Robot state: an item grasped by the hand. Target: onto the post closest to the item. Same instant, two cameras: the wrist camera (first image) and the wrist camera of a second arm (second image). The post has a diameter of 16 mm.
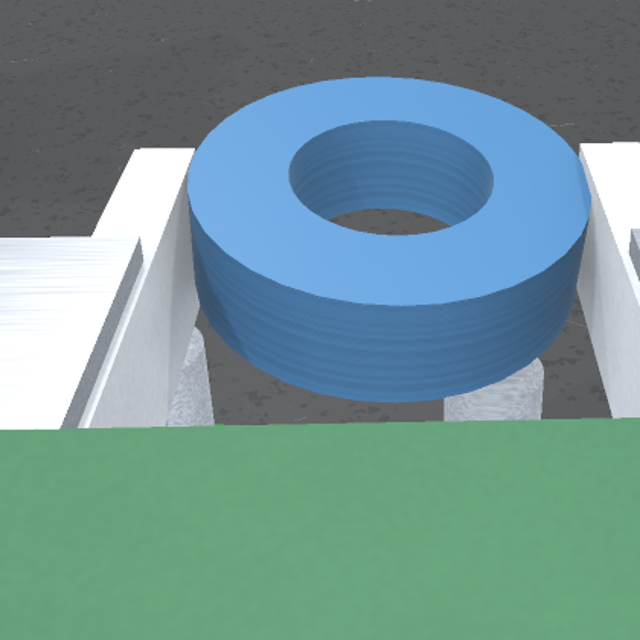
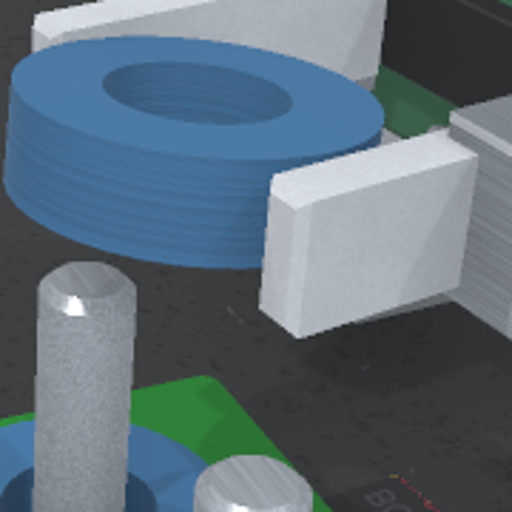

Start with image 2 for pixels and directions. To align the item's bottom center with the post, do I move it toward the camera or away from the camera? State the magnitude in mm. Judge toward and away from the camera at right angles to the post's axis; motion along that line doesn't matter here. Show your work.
Image 2: bottom at (184, 193), post at (88, 279)
Image 1: bottom at (386, 264), post at (494, 360)
Let g be the gap along the axis, d the offset away from image 2's camera, and s the offset to the right in image 2
s ≈ 14.3 mm
In image 2 it looks 13.5 mm out along the axis: 0.86 g + 0.51 d - 0.02 s = 13.5
In image 1 it looks -16.1 mm across the axis (right is positive): 0.89 d - 0.46 s = -16.1
Solving: g = 22.4 mm, d = -10.7 mm
=> 10.7 mm away
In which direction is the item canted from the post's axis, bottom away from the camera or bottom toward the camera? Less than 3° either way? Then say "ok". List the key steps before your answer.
Bottom at (184, 193)
10 mm back along its center line: (192, 130)
If it were straight, that would be at (189, 133)
The difference has a component of 3.1 px away from the camera
At about 2.94 px/mm, that's 3.1 / 2.94 = 1.1 mm
Its rear end leans asin(1.1 / 10) = 6° that way, so its bottom points toward the camera
=> toward
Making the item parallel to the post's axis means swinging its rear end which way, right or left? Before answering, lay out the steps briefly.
Bottom at (184, 193)
10 mm back along its center line: (192, 130)
If it were straight, that would be at (189, 133)
The difference has a component of 3.4 px right
At about 6.82 px/mm, that's 3.4 / 6.82 = 0.5 mm
Its rear end leans asin(0.5 / 10) = 3° that way, so its bottom points left
=> left
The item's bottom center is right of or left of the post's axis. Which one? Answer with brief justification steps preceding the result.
Bottom at (184, 193), post at (88, 279)
Gap along the axis ≈ 22.4 mm
Pushed straight on, it lands at (175, 320)
Its miss has a component of 89.8 px right
Scale that way ≈ 6.3 px/mm
Offset = 89.8 / 6.3 = 14.3 mm
=> right
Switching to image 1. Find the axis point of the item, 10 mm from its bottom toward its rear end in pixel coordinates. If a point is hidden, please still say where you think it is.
(389, 209)
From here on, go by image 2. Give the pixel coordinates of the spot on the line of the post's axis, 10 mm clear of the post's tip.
(90, 225)
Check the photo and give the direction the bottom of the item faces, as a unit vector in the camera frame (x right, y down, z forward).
[-0.08, 0.92, 0.39]
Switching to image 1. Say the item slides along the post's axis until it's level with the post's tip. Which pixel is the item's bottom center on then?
(389, 385)
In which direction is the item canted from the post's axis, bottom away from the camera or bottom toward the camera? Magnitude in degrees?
6° away
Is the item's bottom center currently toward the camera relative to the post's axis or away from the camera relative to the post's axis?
toward
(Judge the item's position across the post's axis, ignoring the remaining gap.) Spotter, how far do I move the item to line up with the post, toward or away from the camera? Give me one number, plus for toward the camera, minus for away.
-6.6 mm
